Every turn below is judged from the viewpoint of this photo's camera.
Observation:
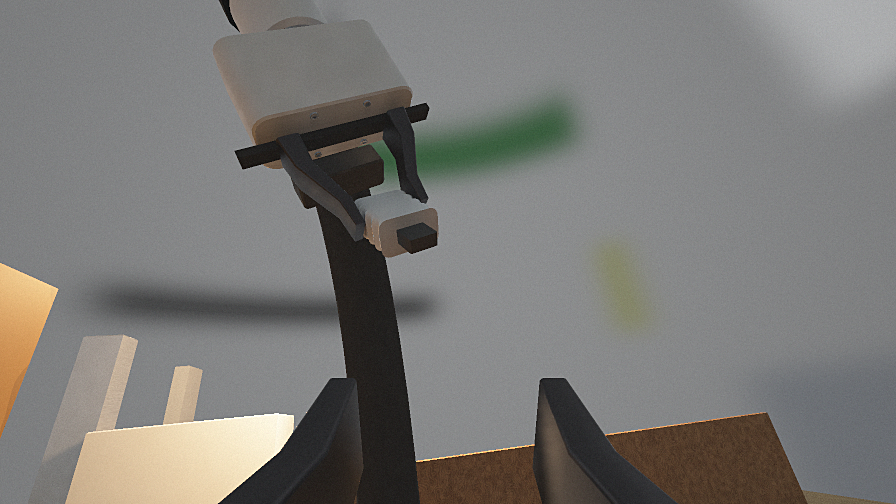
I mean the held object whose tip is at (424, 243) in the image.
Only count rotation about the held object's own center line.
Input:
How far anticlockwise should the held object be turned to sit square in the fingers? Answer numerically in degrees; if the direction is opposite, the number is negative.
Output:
6.2
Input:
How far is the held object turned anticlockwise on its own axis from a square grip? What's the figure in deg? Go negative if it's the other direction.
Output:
-6.2
